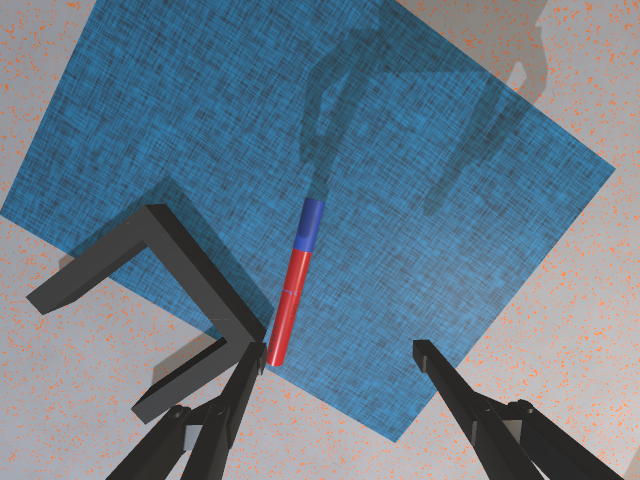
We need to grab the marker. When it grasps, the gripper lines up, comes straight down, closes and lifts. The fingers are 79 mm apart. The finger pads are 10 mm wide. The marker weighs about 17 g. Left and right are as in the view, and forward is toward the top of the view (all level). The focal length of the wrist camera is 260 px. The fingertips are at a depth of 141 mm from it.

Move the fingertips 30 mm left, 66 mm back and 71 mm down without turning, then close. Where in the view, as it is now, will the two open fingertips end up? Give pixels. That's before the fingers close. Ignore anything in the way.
(251, 373) and (343, 371)

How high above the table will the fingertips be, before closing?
10 mm

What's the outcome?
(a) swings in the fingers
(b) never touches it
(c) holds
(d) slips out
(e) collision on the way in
b

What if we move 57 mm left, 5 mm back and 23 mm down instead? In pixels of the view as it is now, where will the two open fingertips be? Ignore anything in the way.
(184, 337) and (309, 335)

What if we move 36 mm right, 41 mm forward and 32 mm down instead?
(330, 262) and (454, 260)
